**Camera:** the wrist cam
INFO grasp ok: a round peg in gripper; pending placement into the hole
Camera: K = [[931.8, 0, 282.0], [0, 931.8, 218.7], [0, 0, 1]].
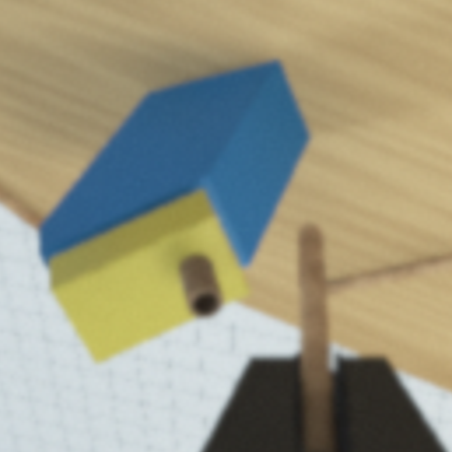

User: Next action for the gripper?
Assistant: Swing the round peg's back end 14° right and 4° towards the camera, pivoting on its tip. Shift the round peg 29.4 mm left and 18.3 mm away from the camera. Then slide it straight in.
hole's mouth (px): (206, 303)
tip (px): (309, 226)
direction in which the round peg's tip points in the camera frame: [0.00, -0.55, 0.84]
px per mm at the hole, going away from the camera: 3.5
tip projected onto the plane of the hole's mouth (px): (293, 197)
